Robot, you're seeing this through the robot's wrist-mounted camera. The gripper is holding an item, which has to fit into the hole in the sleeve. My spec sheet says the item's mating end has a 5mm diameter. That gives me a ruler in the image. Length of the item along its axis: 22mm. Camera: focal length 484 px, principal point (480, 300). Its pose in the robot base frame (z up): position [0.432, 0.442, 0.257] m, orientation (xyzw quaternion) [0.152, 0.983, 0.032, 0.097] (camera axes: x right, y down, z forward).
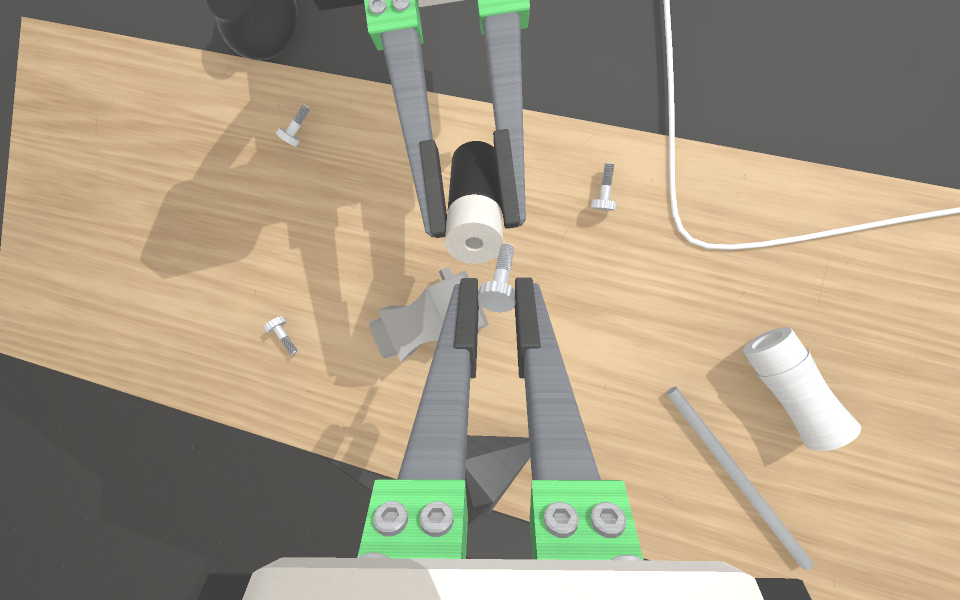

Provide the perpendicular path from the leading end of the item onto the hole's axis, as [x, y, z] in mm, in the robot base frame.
[10.6, -3.2, 1.6]

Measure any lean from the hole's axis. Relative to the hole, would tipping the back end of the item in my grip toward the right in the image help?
Yes

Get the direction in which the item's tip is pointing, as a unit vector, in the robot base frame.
[-0.31, -0.70, -0.64]

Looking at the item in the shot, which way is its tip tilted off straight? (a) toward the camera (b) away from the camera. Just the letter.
a

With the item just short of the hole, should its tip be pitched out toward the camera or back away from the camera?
Back away from the camera

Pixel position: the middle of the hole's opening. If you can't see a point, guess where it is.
(474, 244)

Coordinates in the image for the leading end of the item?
(507, 247)

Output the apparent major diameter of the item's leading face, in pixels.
14 px

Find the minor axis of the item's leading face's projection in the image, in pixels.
9 px

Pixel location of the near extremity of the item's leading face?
(507, 243)

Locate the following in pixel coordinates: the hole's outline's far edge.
(474, 250)

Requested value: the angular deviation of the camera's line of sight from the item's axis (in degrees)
50.6°

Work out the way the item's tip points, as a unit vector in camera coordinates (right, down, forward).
[0.19, -0.82, 0.54]

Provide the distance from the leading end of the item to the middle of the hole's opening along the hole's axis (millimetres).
2.0 mm

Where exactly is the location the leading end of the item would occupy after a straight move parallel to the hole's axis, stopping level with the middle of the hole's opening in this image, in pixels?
(507, 243)
